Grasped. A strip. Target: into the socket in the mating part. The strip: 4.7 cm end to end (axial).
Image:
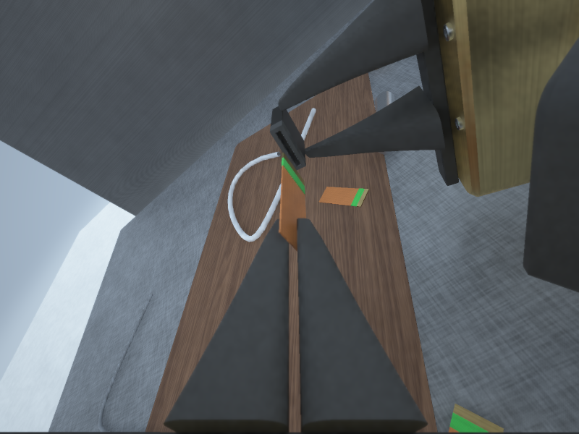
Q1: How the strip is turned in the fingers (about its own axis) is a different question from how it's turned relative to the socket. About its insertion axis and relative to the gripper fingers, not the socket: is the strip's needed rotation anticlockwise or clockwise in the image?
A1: clockwise

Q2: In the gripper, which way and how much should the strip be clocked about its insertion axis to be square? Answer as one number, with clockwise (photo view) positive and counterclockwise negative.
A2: 31°

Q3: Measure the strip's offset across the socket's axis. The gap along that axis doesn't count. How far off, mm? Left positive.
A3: -2.2 mm

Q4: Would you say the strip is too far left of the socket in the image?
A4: No

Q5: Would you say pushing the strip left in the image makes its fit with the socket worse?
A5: No

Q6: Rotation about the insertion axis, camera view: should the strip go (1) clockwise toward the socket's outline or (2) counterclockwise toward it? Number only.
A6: 1

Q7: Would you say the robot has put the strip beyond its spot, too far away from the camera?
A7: Yes
